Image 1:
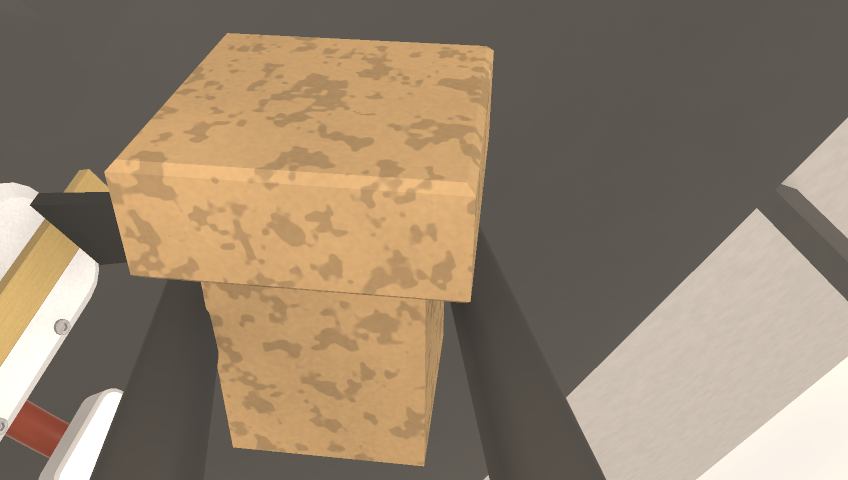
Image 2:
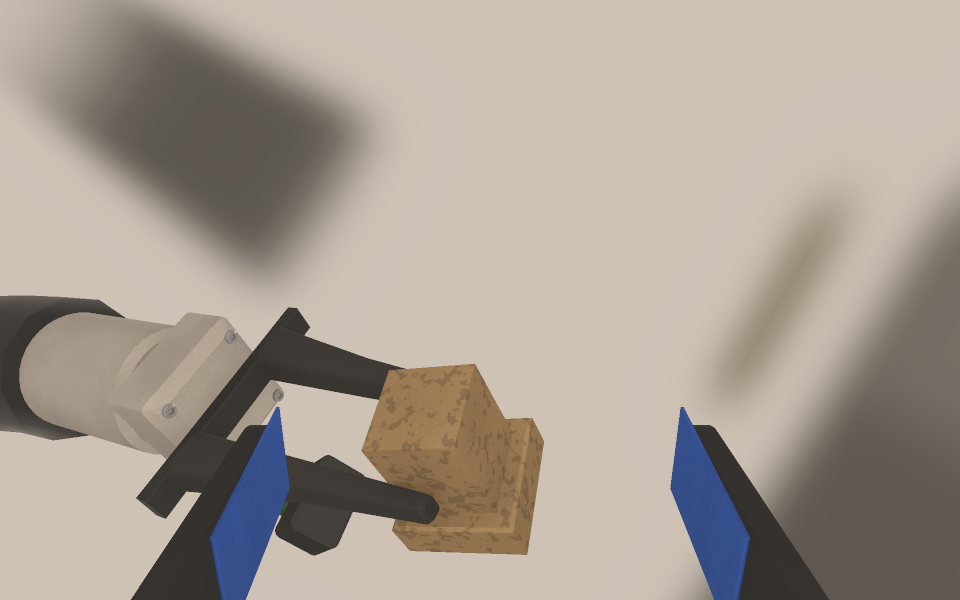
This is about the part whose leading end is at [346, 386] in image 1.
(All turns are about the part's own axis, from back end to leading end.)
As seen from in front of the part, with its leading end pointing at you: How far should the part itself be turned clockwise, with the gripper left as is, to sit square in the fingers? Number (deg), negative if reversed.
14
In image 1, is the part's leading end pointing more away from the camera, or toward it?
Away
